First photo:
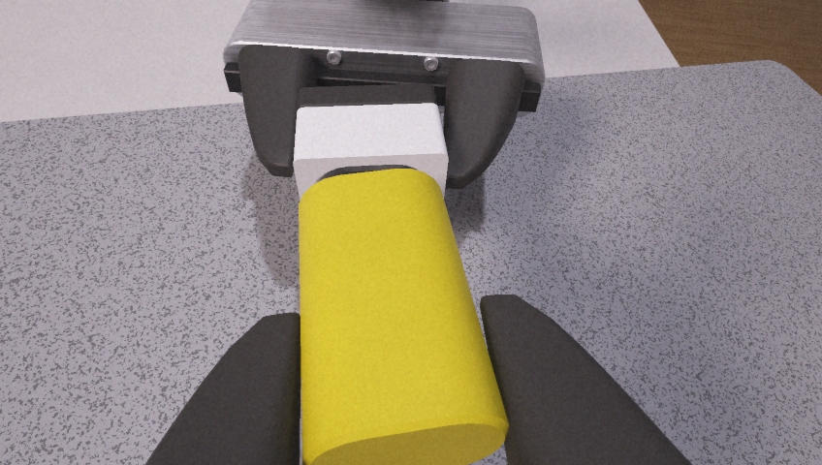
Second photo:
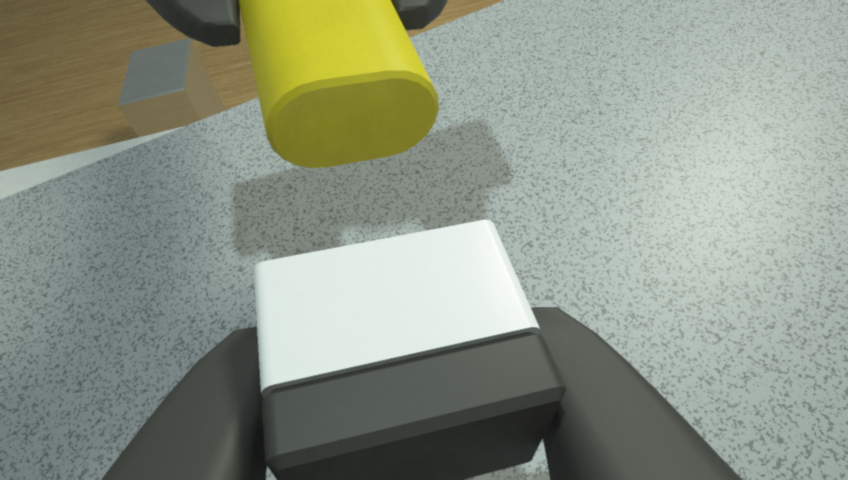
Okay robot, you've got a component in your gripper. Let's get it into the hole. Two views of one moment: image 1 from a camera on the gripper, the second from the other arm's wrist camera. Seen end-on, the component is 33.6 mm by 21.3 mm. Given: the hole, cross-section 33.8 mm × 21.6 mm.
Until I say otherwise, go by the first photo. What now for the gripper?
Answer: Swing the component's rear end 4 degrees left and 4 degrees to the far side, pivoting on its tip. Twist it 2 degrees clockwise, as seen from its rear end. Shift the component 0.7 mm right and 21.6 mm to the far side. Then guide it straight in.

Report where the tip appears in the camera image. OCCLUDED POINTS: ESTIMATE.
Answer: (371, 203)

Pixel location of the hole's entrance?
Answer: (373, 194)

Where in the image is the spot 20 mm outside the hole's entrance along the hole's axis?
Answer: (376, 248)

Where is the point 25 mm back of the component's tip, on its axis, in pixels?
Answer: (383, 288)

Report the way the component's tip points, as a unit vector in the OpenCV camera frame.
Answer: [-0.15, -0.72, 0.67]

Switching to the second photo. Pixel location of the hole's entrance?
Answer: (382, 290)

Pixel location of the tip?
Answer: (357, 125)

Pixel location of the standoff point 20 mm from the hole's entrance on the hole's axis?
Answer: (364, 215)

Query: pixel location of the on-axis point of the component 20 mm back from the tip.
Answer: (335, 63)

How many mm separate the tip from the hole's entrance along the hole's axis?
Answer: 23.3 mm

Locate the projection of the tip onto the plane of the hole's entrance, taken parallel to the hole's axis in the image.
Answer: (380, 214)

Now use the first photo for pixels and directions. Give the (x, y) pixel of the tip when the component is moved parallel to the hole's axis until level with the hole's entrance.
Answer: (367, 138)
